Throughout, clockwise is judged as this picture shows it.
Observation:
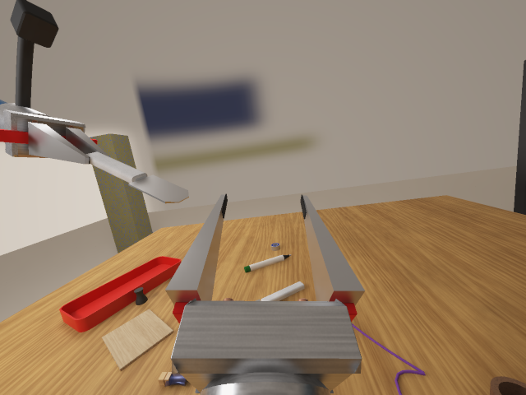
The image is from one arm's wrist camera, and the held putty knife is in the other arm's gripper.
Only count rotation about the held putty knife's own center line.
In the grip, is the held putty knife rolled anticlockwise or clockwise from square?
anticlockwise

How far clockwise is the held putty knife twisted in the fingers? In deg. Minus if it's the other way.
-17.5
